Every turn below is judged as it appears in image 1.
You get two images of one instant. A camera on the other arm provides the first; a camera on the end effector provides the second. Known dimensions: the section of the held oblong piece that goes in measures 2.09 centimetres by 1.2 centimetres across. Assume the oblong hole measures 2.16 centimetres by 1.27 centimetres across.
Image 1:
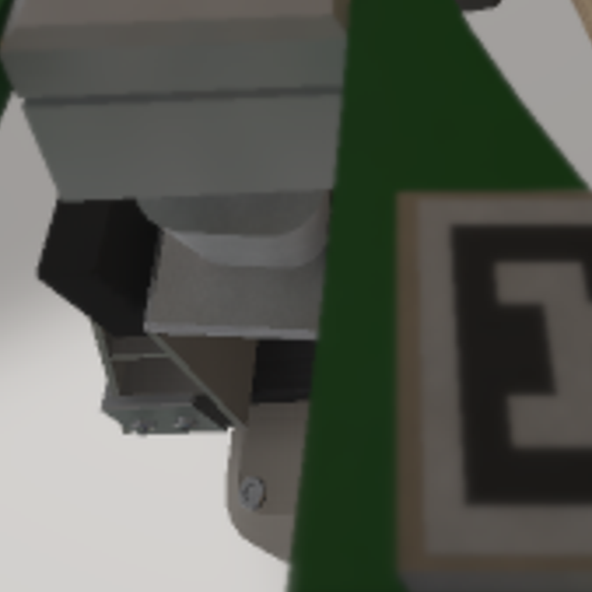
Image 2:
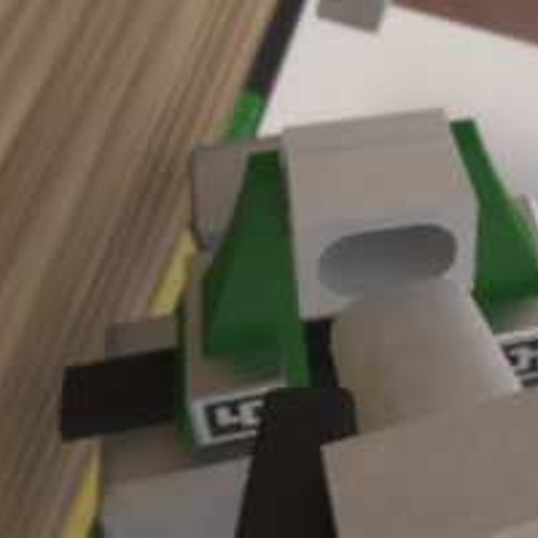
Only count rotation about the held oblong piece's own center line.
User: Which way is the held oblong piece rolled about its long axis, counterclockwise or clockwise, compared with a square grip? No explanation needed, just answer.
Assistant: Clockwise
